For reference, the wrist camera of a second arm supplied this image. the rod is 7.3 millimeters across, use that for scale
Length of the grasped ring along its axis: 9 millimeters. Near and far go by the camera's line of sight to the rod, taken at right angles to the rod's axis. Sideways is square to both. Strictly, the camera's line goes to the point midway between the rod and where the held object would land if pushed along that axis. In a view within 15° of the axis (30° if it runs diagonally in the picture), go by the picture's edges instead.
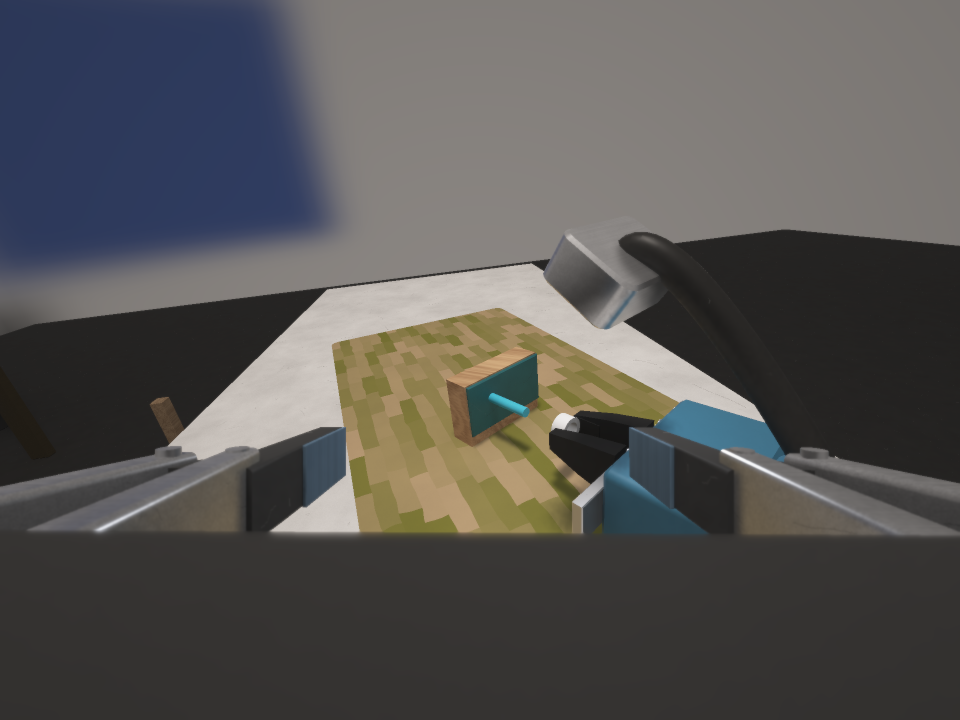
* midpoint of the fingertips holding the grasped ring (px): (564, 428)
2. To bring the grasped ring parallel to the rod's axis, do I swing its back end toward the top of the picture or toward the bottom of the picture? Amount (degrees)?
0°
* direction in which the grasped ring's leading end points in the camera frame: [-0.67, -0.24, 0.71]
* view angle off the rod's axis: 54°
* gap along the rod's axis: 30.1 mm
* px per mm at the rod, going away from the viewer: 0.8
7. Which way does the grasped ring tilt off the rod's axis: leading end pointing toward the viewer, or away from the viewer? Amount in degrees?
0°
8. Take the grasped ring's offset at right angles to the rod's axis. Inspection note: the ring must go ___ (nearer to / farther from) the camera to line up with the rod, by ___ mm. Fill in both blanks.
Farther from, 2.1 mm
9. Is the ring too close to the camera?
Yes.
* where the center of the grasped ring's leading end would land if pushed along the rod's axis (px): (525, 410)
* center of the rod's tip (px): (526, 412)
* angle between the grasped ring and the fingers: 0°
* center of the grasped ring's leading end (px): (559, 425)
